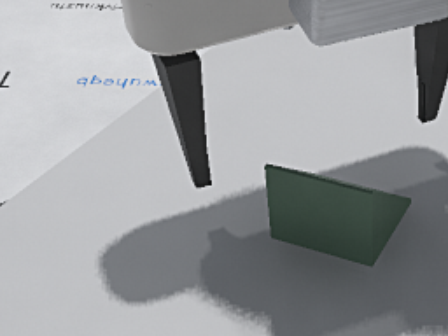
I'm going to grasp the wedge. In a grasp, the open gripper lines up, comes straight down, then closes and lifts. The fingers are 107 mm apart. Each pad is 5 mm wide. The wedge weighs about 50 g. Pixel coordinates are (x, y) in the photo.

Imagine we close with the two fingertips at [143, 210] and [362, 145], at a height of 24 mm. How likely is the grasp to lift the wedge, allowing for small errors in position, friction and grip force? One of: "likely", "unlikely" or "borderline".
unlikely
